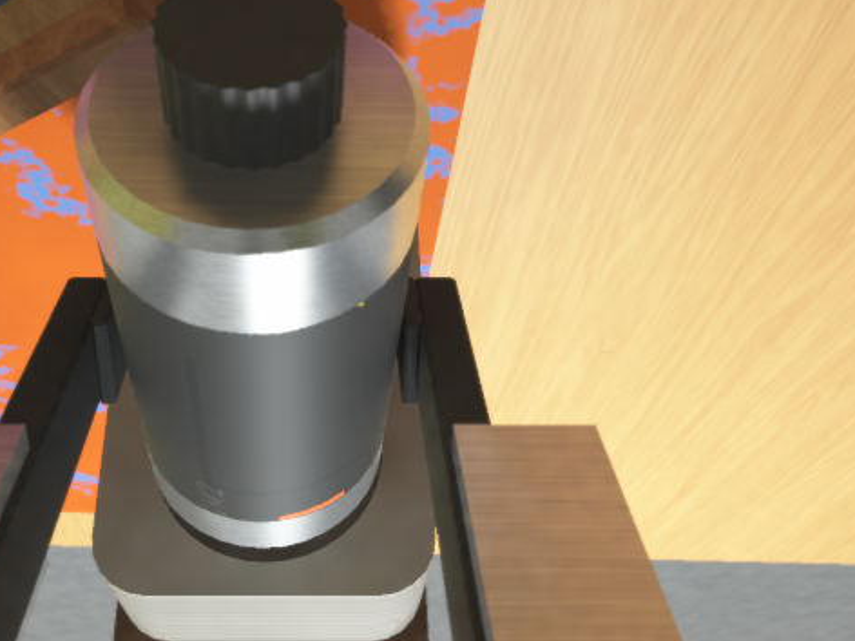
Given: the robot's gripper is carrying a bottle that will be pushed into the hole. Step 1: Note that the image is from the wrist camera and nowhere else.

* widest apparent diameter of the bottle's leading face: 208 px
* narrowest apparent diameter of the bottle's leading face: 184 px
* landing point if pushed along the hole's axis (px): (269, 464)
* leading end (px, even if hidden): (266, 442)
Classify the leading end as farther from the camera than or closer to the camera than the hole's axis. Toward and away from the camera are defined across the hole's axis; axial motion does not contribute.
closer
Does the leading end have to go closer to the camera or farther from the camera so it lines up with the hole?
farther
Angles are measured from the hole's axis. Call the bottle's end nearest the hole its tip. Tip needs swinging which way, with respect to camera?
Away from the camera.
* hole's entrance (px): (268, 450)
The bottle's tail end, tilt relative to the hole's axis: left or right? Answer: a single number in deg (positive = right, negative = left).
2.3
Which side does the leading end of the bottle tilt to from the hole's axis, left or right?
left
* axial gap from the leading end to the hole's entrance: 10.8 mm
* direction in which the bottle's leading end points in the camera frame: [-0.03, 0.59, 0.81]
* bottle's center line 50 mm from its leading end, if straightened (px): (249, 306)
